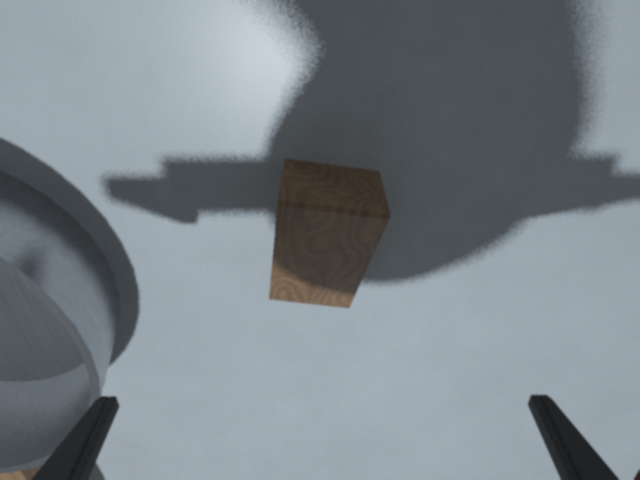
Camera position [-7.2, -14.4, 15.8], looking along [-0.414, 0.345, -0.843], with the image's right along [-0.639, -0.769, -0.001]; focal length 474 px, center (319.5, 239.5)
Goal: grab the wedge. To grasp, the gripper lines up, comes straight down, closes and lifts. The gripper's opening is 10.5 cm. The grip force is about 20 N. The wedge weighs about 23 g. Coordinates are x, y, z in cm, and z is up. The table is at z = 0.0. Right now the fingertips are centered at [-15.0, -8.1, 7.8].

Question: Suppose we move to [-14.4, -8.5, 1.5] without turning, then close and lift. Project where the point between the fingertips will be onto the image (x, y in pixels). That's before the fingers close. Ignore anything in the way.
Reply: [322, 243]

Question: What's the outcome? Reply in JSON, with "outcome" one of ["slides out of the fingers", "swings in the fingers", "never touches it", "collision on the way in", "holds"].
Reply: {"outcome": "holds"}

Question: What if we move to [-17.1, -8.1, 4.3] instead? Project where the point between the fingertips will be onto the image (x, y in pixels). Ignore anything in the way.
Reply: [362, 345]

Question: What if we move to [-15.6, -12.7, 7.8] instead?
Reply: [495, 329]
